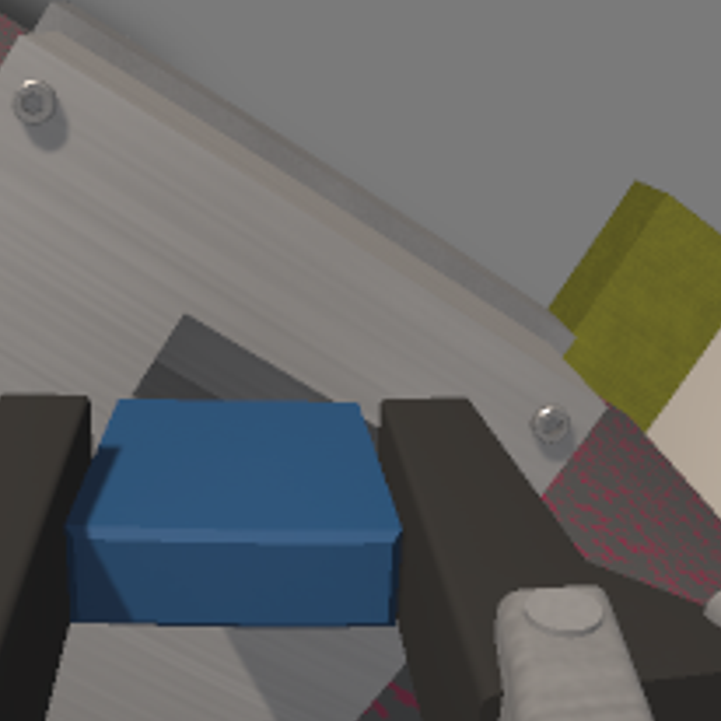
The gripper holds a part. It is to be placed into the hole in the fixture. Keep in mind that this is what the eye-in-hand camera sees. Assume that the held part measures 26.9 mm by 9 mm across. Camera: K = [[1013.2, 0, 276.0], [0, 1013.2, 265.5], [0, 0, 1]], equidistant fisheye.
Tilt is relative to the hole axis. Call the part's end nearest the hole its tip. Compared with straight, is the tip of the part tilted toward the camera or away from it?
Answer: The tip is tilted 4.5° away from the camera.

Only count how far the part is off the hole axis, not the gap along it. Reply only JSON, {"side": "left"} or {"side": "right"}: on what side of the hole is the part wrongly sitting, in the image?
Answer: {"side": "left"}

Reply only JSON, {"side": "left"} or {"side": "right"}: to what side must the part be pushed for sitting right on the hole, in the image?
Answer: {"side": "right"}

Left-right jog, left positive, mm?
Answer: -3 mm

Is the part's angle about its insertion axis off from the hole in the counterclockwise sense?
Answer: Yes.
